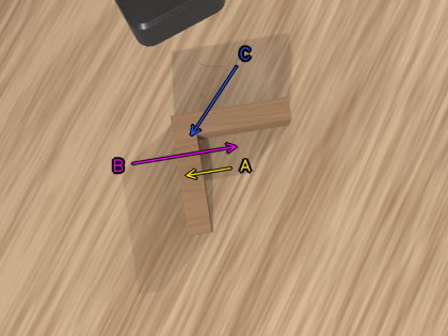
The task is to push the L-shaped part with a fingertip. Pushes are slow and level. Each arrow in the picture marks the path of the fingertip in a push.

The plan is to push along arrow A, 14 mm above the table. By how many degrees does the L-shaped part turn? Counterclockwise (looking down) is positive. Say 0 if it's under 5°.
-8
